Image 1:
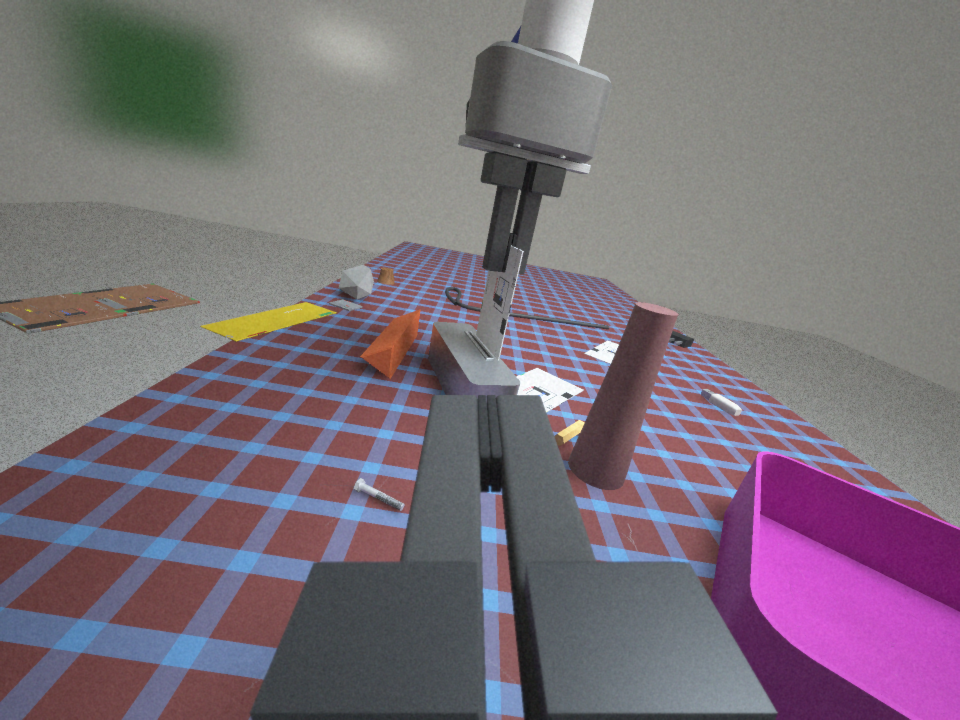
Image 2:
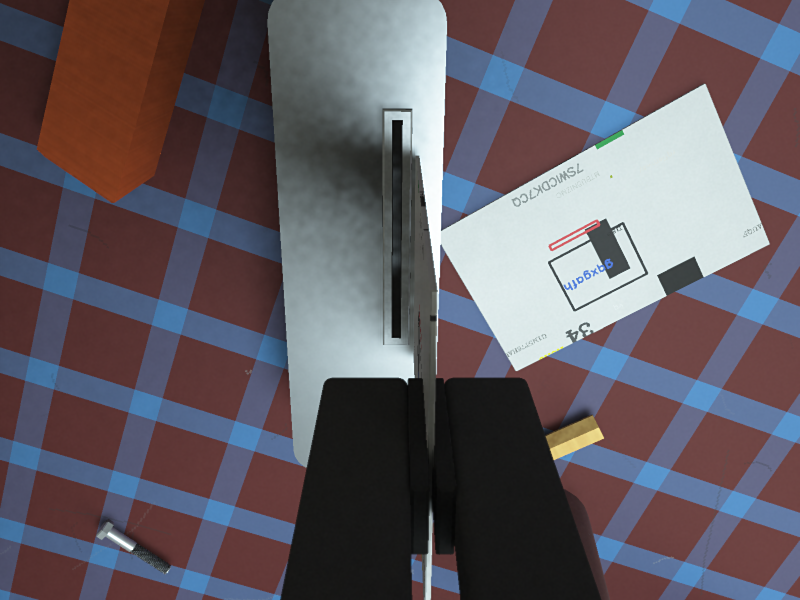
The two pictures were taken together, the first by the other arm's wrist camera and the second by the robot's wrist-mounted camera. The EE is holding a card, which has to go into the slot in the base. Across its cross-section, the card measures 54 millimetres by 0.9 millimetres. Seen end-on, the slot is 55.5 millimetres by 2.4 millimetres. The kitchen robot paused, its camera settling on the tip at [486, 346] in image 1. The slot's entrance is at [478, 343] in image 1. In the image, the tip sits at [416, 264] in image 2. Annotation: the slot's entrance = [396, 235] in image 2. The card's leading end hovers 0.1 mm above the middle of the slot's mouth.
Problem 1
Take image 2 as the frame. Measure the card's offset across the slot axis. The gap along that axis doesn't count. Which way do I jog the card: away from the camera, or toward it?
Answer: toward

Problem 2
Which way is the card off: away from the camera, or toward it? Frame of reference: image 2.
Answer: away

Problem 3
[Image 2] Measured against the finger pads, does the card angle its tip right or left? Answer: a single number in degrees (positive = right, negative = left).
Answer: 0
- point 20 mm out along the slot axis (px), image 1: [482, 321]
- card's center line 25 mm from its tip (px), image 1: [492, 319]
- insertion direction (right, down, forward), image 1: [-0.18, 0.91, 0.38]
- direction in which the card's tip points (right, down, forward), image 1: [-0.18, 0.91, 0.38]
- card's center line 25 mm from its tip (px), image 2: [418, 302]
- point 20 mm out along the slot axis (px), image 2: [396, 262]
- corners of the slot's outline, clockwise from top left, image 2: [392, 119], [402, 119], [400, 338], [391, 338]
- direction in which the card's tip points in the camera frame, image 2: [0.00, -0.39, 0.92]
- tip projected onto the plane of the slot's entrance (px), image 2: [416, 263]
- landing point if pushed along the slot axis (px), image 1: [486, 347]

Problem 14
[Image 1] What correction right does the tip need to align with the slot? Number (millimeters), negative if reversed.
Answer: -7
